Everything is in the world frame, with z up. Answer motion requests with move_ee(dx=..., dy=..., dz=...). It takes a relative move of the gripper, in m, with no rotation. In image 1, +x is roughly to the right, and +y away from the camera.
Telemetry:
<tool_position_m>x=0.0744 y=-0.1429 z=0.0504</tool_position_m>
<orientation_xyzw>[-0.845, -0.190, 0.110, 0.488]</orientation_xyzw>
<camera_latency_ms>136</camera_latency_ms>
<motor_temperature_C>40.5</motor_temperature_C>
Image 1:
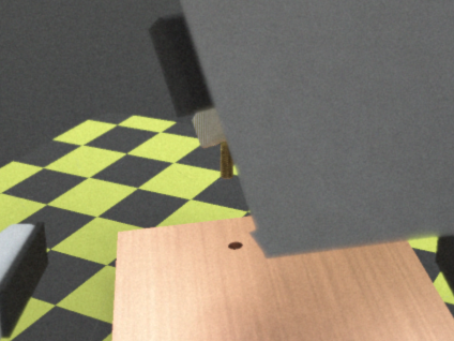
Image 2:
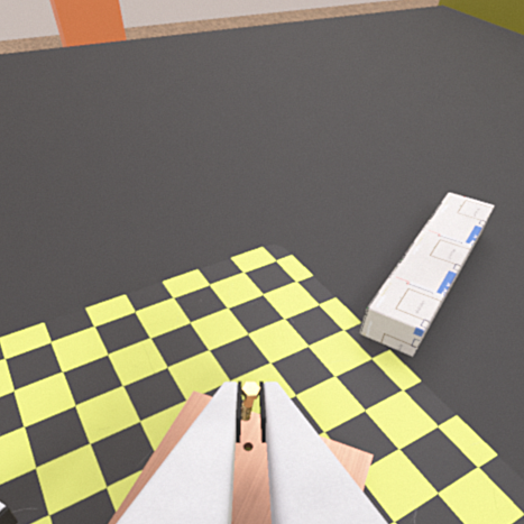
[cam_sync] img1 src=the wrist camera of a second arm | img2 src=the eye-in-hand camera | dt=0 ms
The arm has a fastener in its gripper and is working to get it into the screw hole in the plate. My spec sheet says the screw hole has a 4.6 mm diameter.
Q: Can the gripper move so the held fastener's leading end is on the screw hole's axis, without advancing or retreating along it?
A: move_ee(dx=0.0007, dy=0.0005, dz=0.0000)
